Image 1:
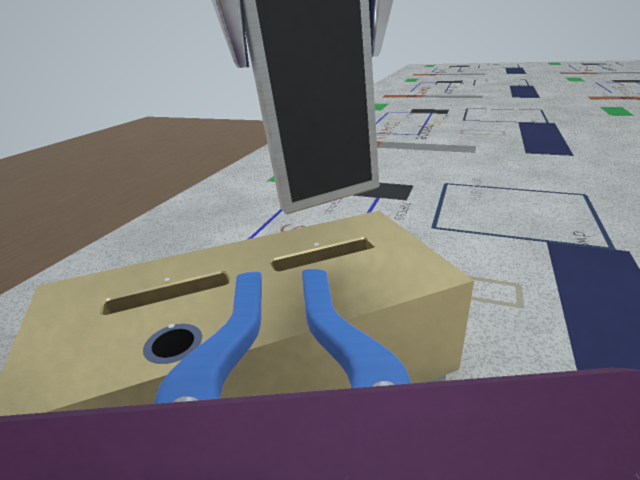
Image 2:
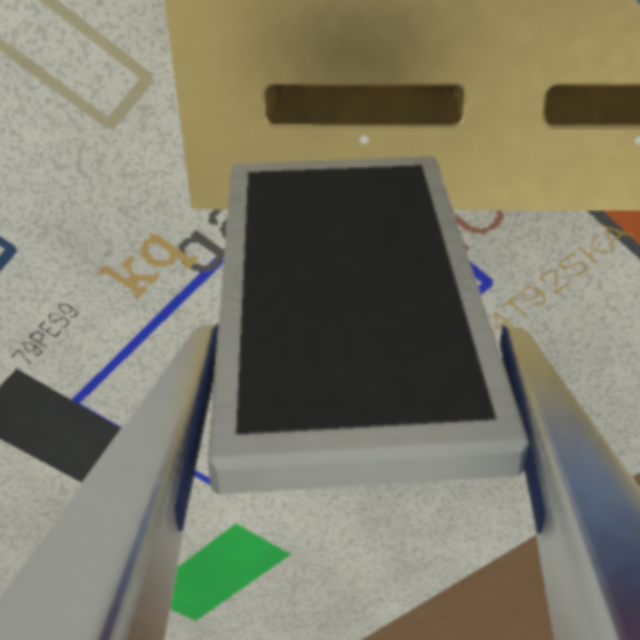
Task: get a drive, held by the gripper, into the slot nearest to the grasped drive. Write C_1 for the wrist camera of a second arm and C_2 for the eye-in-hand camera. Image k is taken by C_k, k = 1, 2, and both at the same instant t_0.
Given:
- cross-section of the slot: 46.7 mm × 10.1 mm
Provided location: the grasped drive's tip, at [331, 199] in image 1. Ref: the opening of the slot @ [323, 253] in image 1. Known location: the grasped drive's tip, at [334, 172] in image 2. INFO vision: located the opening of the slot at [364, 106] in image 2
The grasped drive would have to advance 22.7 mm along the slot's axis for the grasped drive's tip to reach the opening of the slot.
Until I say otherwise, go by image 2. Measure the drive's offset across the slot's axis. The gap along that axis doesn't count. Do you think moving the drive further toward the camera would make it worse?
No
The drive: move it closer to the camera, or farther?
Closer
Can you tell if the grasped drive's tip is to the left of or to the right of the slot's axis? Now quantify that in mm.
Left, 6.4 mm
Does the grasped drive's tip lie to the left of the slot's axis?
Yes
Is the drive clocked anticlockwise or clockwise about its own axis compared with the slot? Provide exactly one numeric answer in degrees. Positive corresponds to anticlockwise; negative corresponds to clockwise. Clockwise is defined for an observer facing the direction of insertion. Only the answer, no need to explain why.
0.0
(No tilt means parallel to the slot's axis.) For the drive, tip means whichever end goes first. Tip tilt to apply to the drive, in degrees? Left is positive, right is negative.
-4.9°
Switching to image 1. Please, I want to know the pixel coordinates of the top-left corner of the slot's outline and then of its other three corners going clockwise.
[269, 260], [365, 237], [376, 246], [276, 271]
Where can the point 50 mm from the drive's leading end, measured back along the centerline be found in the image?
[315, 75]
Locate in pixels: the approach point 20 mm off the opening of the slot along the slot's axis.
[321, 212]
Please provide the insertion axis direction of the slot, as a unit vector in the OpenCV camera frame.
[0.05, 0.88, 0.48]
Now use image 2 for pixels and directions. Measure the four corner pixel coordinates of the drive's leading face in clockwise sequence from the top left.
[236, 165], [430, 158], [429, 178], [238, 186]
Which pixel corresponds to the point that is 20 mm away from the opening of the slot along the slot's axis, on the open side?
[364, 145]
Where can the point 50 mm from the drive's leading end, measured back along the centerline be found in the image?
[351, 316]
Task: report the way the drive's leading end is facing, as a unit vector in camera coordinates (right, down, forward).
[-0.08, -0.58, 0.81]
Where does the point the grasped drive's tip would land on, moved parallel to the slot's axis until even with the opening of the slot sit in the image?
[336, 125]
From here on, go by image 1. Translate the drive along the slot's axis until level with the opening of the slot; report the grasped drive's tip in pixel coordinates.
[332, 245]
